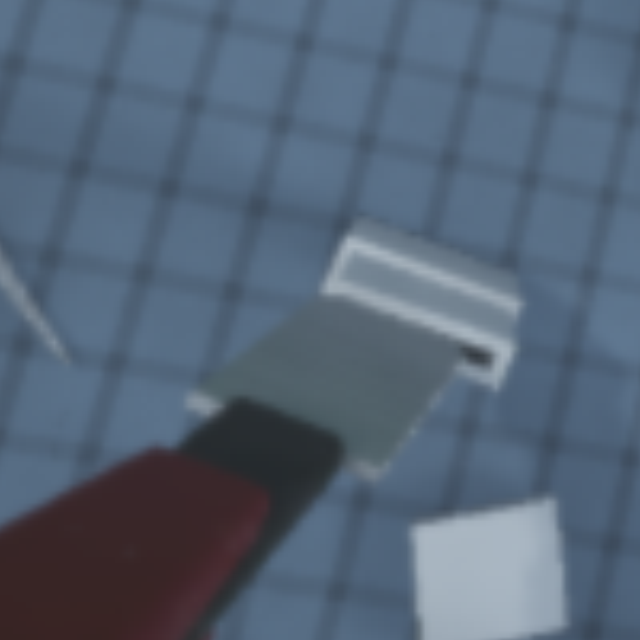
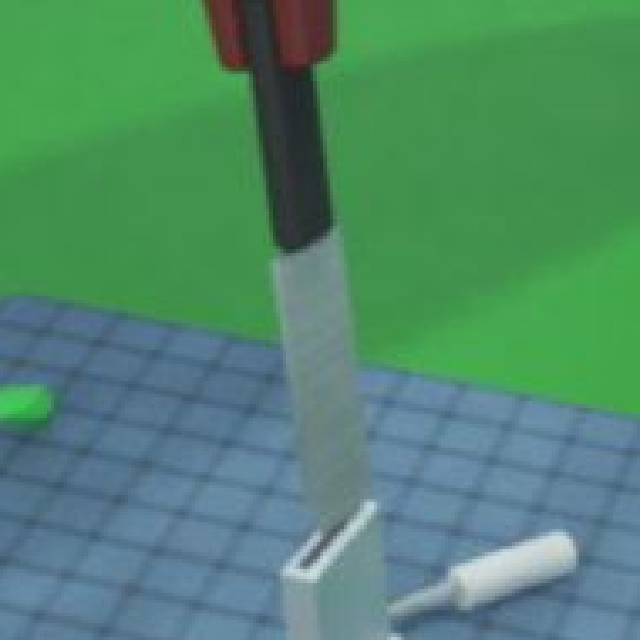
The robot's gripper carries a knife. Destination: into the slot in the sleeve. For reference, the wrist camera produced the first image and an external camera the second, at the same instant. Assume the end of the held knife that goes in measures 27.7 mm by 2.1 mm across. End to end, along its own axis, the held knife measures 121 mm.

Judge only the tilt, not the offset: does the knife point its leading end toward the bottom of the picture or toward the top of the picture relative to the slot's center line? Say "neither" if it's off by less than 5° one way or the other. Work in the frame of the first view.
neither

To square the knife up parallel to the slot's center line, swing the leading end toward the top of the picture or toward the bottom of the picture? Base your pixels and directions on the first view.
Down

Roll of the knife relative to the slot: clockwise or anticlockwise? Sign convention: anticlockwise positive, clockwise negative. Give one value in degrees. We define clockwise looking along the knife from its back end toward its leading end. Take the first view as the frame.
0.0

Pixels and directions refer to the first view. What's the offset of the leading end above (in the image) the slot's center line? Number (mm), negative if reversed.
3

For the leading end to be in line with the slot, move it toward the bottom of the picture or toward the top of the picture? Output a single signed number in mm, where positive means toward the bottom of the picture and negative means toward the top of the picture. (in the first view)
3

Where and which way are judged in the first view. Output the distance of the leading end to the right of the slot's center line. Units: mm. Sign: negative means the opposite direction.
-3

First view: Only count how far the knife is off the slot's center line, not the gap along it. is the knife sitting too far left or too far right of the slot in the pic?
too far left

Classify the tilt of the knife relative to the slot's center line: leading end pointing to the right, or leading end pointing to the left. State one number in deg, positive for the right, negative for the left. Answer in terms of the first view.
11.4

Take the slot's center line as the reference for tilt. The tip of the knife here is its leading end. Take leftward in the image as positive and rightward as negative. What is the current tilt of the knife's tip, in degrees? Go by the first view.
-11.4°
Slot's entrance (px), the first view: [418, 334]
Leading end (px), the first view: [399, 320]
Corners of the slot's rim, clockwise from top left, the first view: [344, 296], [498, 352], [490, 371], [336, 315]
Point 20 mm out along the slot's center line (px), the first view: [415, 356]
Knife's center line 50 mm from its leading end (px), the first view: [316, 405]
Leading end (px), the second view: [343, 517]
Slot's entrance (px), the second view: [330, 536]
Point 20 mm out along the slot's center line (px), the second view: [323, 462]
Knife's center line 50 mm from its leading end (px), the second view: [314, 308]
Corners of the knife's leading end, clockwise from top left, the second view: [319, 534], [363, 499], [367, 500], [323, 534]
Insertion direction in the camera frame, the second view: [0.07, 0.80, 0.59]
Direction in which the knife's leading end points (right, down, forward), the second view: [0.12, 0.90, 0.41]
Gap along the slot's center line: 3 mm
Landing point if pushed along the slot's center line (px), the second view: [344, 528]
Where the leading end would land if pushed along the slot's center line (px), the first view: [400, 317]

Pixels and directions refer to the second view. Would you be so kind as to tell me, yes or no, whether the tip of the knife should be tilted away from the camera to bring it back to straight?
Yes

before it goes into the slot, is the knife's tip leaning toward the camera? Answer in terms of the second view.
yes
